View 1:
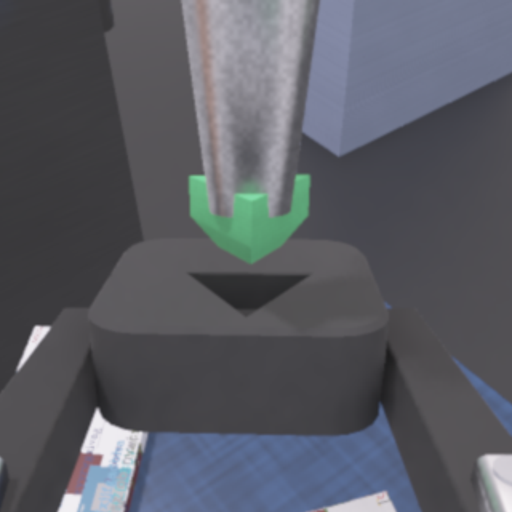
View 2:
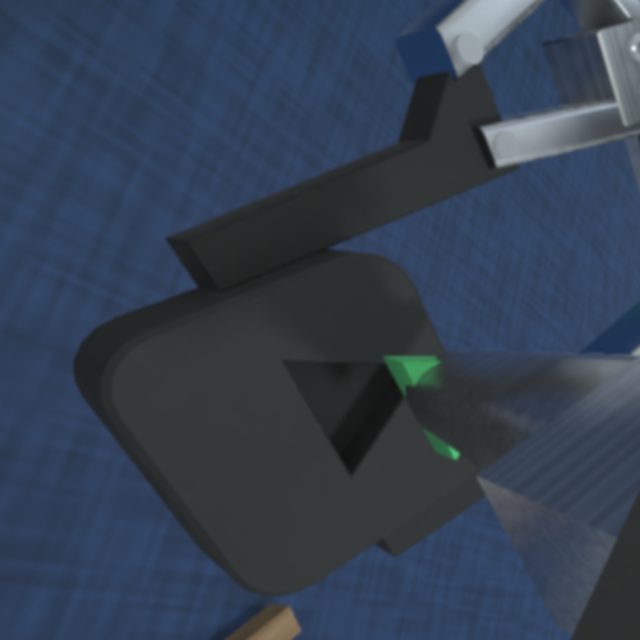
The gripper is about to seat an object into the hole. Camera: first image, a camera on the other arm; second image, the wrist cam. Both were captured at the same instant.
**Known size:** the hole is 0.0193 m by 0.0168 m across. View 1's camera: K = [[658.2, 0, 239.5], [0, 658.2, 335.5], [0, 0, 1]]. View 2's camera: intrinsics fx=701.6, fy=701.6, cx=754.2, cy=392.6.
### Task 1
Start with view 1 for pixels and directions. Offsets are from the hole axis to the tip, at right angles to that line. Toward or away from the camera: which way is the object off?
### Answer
Toward the camera
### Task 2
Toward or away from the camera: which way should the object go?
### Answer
Away from the camera
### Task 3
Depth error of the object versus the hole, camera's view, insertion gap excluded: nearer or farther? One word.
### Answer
nearer
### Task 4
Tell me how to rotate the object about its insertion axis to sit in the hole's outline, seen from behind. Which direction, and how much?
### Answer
Clockwise, 2 degrees
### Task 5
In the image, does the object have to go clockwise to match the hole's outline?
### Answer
Yes.
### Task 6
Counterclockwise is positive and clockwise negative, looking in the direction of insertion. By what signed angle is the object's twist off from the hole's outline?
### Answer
+2°
